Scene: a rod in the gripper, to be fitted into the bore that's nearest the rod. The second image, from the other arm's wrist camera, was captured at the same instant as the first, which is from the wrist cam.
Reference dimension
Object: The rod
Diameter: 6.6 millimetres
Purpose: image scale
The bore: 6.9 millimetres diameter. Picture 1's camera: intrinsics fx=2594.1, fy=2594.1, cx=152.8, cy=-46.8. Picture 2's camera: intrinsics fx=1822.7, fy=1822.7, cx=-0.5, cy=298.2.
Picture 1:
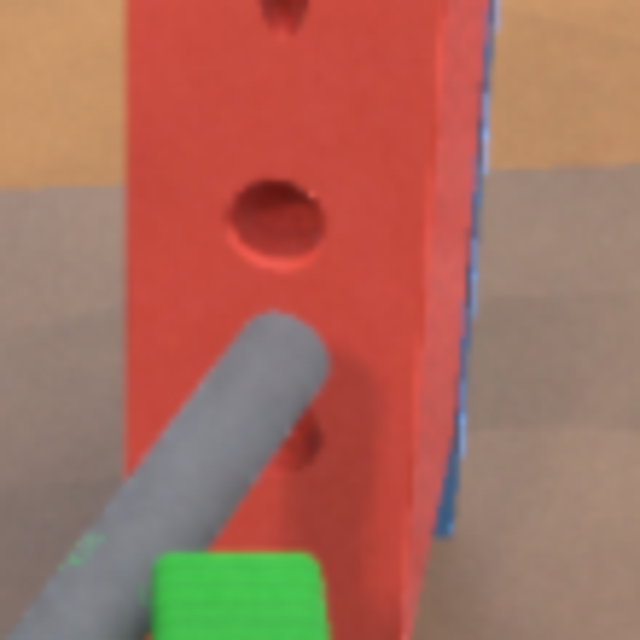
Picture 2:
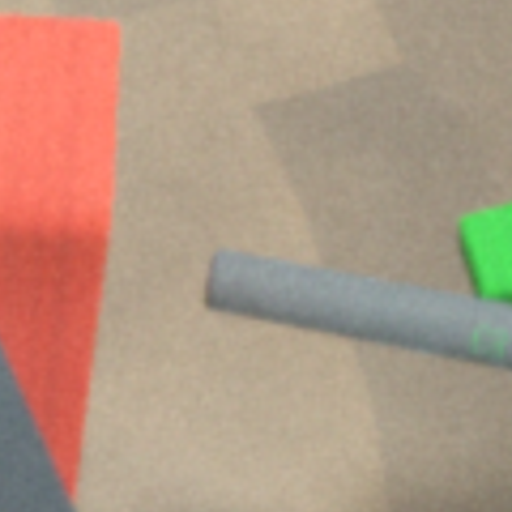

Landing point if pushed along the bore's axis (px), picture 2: [95, 271]
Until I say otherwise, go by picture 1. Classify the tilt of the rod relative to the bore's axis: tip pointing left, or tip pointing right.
Right
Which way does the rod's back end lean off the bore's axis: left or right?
Left
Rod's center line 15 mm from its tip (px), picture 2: [352, 306]
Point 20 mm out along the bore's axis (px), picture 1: [218, 395]
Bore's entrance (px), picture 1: [275, 224]
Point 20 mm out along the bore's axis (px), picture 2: [288, 302]
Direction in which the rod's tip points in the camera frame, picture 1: [0.41, -0.37, 0.83]
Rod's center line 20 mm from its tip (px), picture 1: [169, 512]
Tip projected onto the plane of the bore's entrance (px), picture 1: [317, 250]
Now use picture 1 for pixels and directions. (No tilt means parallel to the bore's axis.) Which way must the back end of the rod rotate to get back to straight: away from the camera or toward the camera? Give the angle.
Away from the camera, 2.0°
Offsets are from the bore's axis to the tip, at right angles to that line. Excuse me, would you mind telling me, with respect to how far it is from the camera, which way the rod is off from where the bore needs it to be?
Too far from the camera
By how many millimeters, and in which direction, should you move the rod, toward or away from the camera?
1.1 mm toward the camera
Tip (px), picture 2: [208, 278]
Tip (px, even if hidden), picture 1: [287, 350]
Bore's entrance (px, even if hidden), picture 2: [94, 290]
